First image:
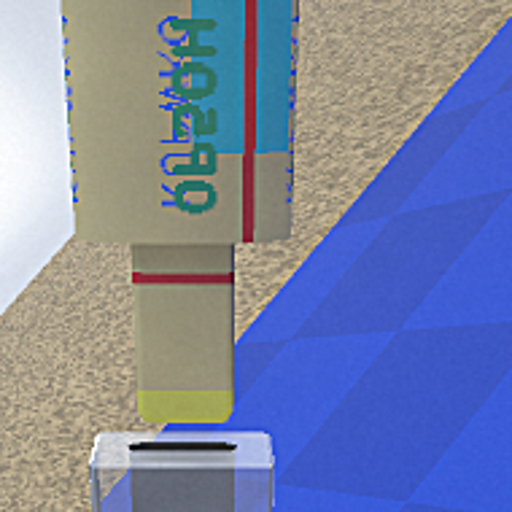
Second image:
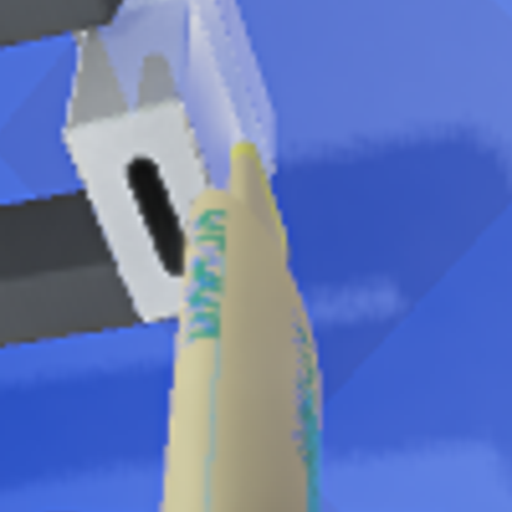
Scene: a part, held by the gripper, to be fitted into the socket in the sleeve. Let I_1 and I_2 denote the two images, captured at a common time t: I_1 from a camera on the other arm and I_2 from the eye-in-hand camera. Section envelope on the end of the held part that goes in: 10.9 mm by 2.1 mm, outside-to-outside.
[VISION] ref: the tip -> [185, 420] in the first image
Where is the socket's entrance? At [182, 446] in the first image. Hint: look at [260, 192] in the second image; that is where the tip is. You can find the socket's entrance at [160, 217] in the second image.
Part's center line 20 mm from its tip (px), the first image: [182, 233]
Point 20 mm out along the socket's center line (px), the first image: [179, 249]
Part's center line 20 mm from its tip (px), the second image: [255, 321]
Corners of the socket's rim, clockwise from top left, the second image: [122, 164], [151, 156], [196, 269], [169, 277]
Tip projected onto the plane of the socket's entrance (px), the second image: [260, 191]
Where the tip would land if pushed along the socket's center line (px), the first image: [185, 421]
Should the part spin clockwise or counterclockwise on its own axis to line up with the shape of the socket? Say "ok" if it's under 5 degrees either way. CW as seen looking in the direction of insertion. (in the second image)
ok
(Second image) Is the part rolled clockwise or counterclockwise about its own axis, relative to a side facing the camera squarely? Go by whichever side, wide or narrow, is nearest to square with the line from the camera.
Counterclockwise
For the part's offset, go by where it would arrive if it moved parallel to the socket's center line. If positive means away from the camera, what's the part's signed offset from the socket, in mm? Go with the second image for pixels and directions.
-3.3 mm
